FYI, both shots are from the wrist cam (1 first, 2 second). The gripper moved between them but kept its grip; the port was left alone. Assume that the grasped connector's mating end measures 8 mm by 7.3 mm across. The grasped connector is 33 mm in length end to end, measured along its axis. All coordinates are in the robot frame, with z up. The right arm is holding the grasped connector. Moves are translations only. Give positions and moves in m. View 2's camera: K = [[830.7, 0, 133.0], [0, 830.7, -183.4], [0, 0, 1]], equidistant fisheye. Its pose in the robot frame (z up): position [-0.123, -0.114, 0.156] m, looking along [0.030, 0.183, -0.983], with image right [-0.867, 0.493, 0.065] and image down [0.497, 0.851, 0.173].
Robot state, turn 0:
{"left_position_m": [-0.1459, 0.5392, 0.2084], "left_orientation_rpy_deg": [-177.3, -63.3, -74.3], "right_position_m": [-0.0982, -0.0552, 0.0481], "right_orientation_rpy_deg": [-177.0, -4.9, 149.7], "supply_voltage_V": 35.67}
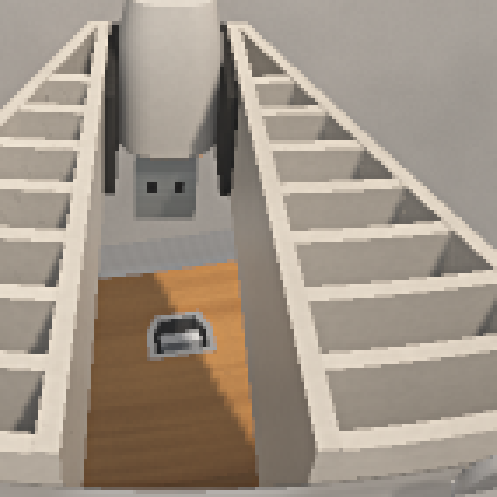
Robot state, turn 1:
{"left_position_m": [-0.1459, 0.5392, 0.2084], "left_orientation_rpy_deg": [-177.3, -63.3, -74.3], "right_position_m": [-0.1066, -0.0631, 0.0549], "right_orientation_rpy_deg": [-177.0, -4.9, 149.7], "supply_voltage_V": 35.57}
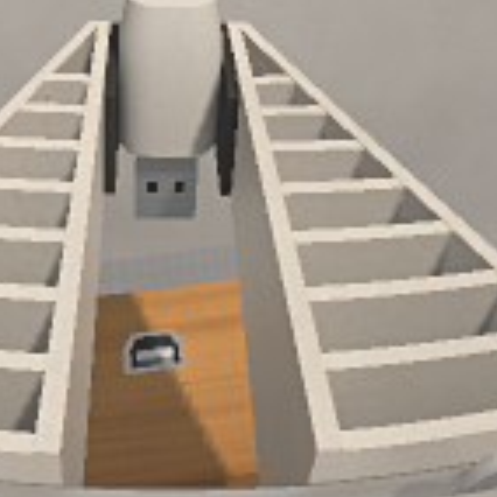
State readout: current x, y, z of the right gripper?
[-0.1066, -0.0631, 0.0549]
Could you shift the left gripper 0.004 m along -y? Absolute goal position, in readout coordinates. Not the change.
[-0.1459, 0.5352, 0.2084]
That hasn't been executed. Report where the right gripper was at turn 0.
[-0.0982, -0.0552, 0.0481]
